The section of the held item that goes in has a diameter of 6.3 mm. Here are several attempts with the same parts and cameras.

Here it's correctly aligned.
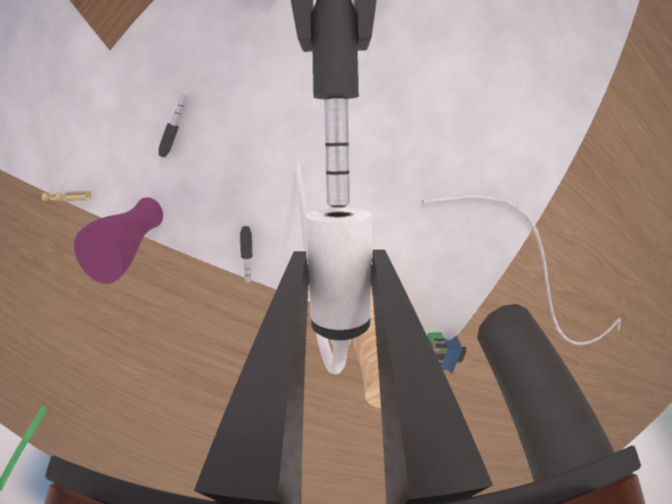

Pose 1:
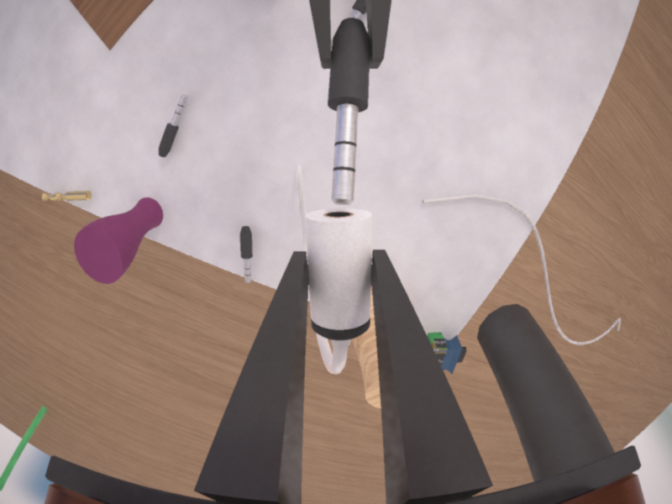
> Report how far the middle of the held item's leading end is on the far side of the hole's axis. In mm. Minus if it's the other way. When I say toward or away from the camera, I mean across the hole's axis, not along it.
+1.6

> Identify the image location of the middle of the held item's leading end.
(342, 203)

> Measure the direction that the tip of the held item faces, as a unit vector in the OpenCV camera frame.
[-0.06, 1.00, 0.00]

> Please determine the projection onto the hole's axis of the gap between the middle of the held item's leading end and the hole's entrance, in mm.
2.7

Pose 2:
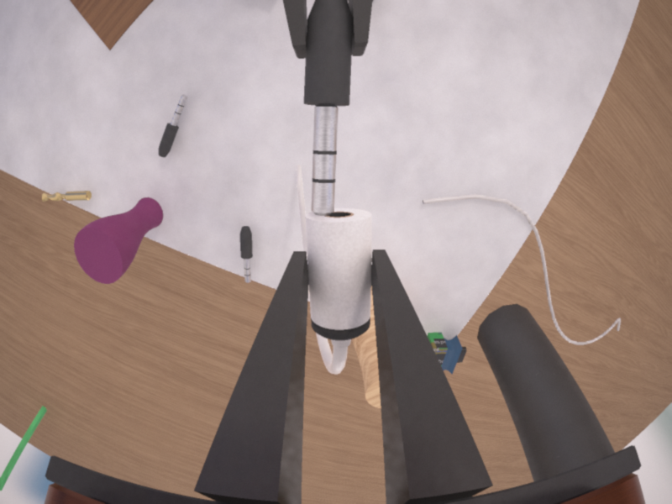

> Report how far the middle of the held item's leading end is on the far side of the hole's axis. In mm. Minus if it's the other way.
-0.1

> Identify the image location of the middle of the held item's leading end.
(322, 214)

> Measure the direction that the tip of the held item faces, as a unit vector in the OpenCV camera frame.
[-0.04, 0.94, 0.33]

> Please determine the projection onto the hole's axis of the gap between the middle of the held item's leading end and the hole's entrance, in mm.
0.3

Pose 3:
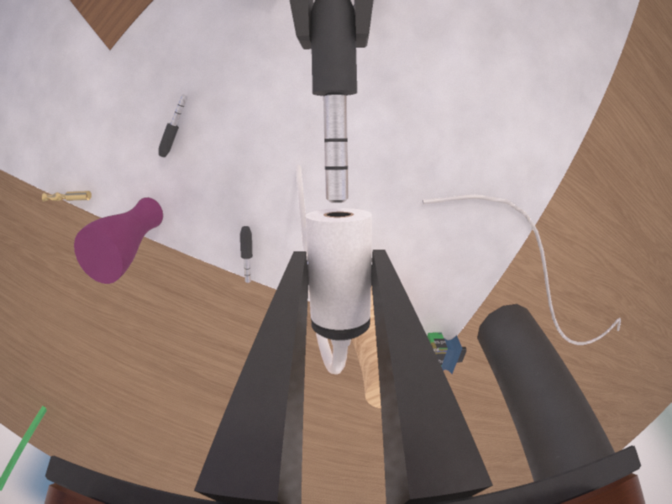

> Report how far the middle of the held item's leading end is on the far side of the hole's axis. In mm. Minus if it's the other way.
+1.1

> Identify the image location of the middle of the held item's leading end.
(337, 201)

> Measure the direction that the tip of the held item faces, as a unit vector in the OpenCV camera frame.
[0.02, 0.95, 0.31]

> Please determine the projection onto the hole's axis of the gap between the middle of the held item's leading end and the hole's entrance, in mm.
3.4

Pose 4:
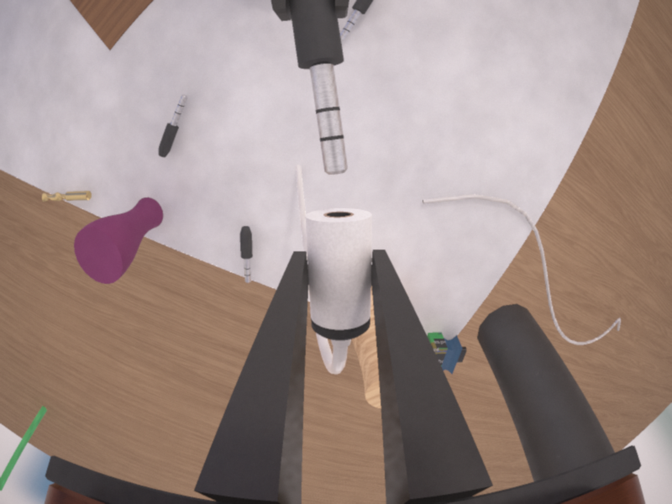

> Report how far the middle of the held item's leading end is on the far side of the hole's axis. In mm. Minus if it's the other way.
-1.4

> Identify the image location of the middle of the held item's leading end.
(336, 173)

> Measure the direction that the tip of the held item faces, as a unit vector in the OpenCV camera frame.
[0.13, 0.94, 0.32]

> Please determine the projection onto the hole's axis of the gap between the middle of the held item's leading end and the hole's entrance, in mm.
11.5

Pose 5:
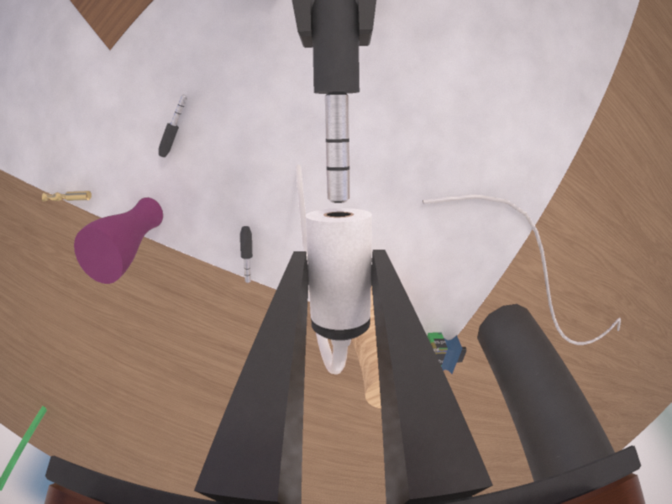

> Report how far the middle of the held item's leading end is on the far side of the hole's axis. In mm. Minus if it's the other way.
+1.3

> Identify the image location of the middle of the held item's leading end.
(338, 201)

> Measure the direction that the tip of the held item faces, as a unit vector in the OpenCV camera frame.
[0.02, 0.93, 0.37]

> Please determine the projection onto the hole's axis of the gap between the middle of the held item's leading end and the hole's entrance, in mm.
3.5

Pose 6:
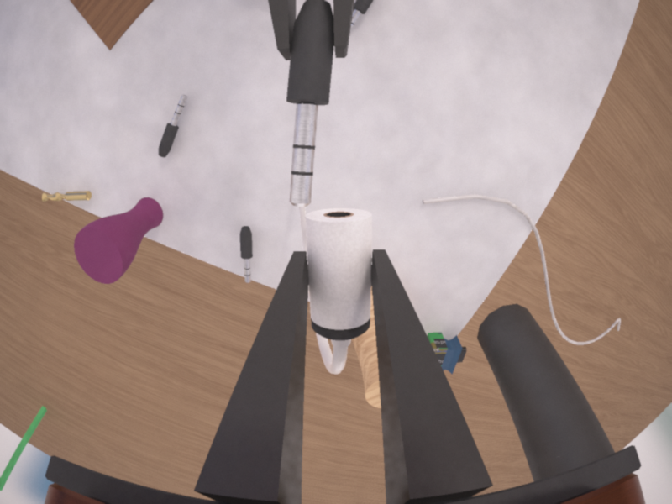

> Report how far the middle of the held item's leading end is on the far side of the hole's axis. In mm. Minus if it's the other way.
+6.0

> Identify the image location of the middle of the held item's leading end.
(300, 205)

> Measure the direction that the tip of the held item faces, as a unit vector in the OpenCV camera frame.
[-0.08, 0.95, 0.29]

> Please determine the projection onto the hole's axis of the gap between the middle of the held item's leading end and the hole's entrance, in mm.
1.9

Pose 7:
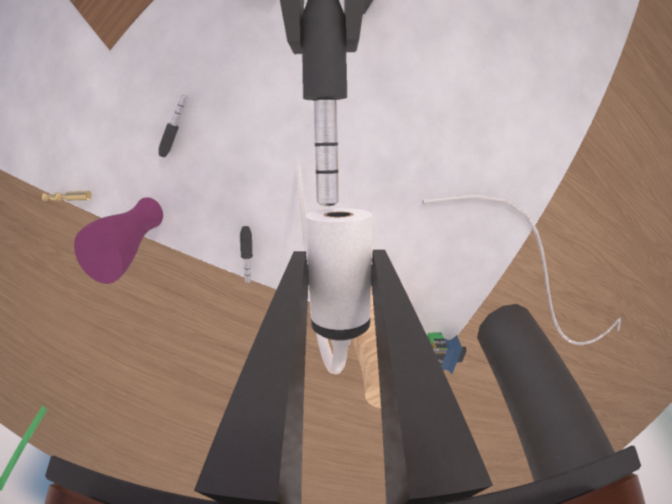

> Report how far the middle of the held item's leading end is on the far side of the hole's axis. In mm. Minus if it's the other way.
+2.4

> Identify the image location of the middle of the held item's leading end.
(327, 204)

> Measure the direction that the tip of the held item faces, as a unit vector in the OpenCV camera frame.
[0.02, 0.95, 0.31]

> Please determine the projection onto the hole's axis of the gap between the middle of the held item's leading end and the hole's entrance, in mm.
2.4
